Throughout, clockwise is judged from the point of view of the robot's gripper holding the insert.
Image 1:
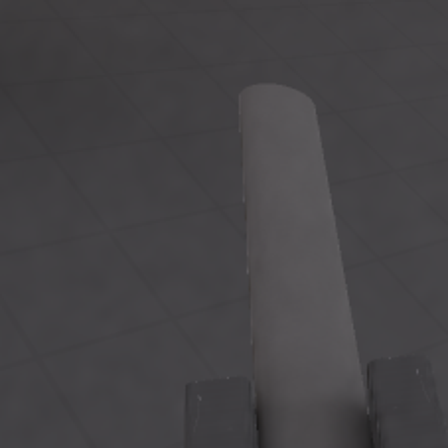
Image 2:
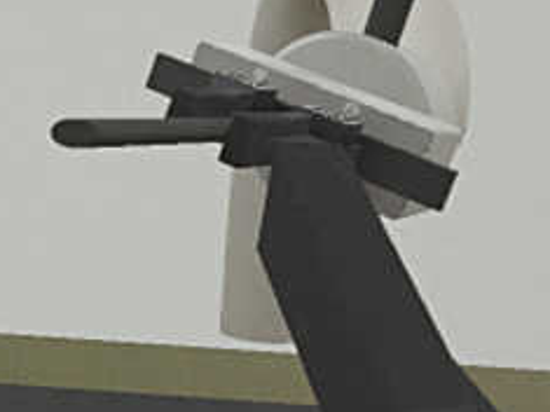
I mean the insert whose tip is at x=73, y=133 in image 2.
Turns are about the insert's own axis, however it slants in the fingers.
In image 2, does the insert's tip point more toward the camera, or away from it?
Toward
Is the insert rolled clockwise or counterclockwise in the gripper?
Clockwise
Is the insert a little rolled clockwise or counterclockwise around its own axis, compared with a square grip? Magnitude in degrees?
Clockwise, 19 deg
